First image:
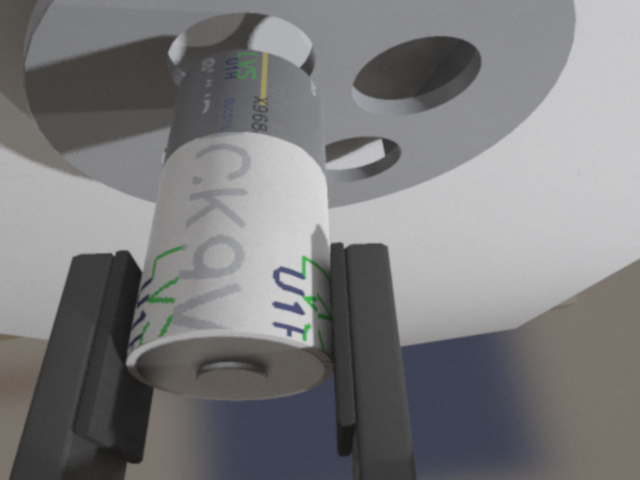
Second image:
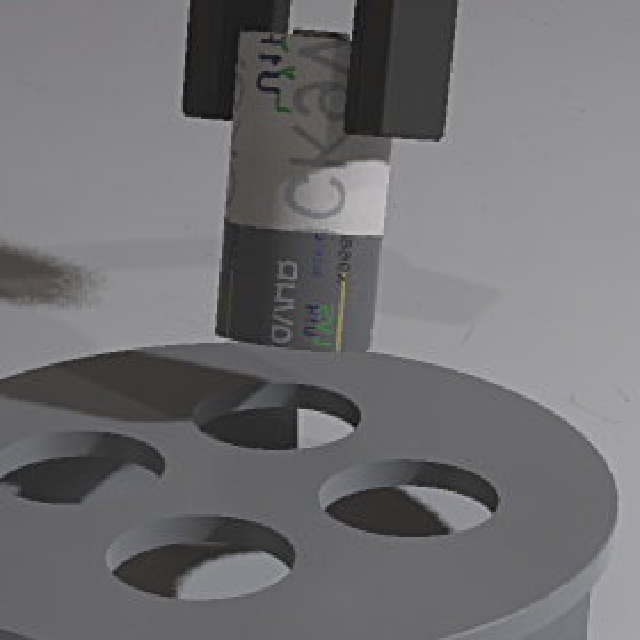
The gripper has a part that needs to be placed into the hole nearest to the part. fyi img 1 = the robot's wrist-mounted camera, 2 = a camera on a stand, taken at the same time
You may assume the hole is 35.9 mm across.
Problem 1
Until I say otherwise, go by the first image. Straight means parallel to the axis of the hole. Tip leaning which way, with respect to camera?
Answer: Away from the camera.

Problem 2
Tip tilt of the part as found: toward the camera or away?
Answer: As found, the tip is tilted 15° away from the camera.

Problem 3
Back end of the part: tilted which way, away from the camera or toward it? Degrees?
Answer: Toward the camera, 15°

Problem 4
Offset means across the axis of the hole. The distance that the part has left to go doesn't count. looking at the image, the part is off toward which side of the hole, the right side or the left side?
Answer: the right side

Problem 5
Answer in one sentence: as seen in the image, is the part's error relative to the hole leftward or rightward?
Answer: Its error is rightward.

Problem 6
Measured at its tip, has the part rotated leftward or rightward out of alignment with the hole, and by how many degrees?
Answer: Rightward, 7°

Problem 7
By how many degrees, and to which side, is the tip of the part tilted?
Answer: 7° to the right

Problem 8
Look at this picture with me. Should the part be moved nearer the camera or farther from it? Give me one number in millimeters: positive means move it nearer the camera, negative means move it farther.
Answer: -4.4 mm

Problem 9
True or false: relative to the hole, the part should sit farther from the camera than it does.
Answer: True
